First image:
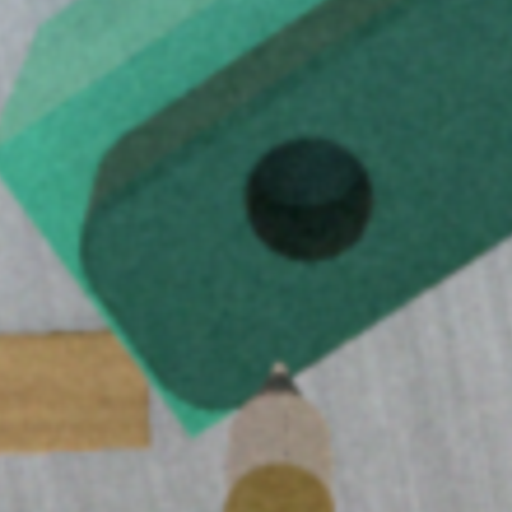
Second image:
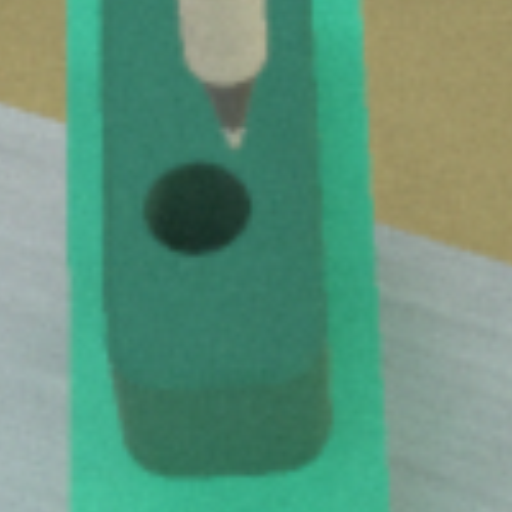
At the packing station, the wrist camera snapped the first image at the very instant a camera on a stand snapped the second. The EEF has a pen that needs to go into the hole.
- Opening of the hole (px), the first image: (309, 200)
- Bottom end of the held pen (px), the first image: (279, 368)
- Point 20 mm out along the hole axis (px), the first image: (311, 255)
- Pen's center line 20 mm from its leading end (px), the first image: (279, 442)
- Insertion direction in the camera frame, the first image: [0.00, -0.27, 0.96]
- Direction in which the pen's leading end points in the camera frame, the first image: [0.00, -0.27, 0.96]
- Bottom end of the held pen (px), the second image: (234, 144)
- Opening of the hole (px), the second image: (197, 208)
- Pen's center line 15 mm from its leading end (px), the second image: (227, 73)
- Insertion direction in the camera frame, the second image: [0.07, 0.44, 0.89]
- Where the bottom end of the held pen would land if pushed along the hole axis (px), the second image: (245, 259)
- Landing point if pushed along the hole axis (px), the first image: (279, 284)
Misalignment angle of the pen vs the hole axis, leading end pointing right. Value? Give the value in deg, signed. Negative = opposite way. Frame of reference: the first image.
0
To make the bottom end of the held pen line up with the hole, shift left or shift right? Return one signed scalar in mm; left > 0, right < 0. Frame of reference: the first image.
-3.2
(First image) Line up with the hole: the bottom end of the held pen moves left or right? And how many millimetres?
3.2 mm right
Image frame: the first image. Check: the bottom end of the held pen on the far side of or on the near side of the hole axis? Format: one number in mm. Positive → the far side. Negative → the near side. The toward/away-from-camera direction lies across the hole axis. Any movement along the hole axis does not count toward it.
9.0
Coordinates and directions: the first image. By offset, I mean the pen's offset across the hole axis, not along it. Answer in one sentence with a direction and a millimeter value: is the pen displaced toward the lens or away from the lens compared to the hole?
It is displaced 9.0 mm away from the lens.
